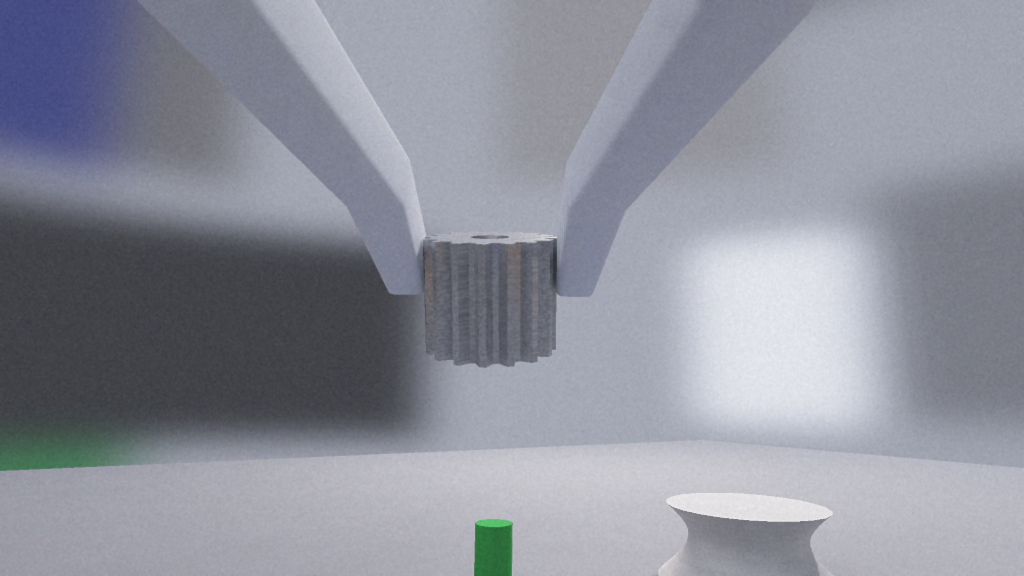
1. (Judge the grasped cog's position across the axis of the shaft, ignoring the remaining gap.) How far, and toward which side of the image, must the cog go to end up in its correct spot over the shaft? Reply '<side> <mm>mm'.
right 1mm
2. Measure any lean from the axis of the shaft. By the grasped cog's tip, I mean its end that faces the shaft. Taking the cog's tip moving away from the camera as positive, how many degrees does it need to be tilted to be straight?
-21°
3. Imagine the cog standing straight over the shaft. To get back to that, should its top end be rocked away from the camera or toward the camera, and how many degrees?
Away from the camera, 21 degrees.
